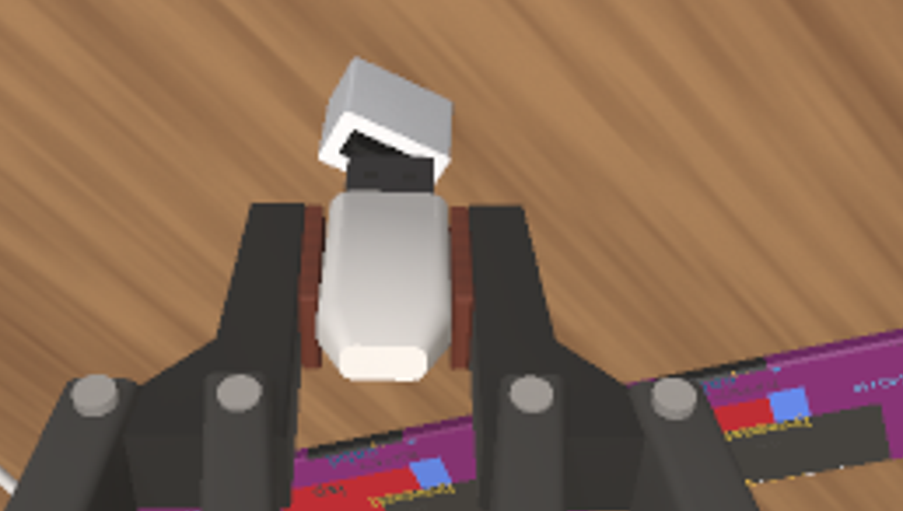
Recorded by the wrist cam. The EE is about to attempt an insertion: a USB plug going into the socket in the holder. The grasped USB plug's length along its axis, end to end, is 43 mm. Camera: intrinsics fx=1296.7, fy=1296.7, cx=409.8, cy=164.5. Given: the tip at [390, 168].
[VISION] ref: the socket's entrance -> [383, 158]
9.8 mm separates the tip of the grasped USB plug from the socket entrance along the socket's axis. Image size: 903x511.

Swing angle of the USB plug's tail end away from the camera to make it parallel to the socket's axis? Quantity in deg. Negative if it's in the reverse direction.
6
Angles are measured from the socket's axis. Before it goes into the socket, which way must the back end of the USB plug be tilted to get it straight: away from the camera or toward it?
The back end must be tilted 6° away from the camera.
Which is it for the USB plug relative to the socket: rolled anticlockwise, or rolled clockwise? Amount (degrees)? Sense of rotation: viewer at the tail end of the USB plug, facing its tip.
anticlockwise, 26°
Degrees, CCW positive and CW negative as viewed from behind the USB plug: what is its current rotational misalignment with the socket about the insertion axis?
26°
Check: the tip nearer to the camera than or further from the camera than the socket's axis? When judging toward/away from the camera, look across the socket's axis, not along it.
nearer
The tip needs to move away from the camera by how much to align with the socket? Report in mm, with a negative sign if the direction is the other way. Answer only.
5.6
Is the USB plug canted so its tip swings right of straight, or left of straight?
Left
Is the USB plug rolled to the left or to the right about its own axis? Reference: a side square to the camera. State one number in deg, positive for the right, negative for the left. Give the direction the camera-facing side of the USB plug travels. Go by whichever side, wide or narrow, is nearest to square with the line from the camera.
-1
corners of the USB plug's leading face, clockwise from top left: [348, 154], [434, 155], [433, 183], [348, 181]
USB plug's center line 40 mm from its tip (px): [383, 348]
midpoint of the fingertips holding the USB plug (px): [386, 240]
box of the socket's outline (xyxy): [337, 128, 429, 187]
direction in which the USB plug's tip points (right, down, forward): [0.01, -0.51, 0.86]
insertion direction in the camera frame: [0.06, -0.59, 0.81]
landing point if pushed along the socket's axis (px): [395, 129]
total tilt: 6°
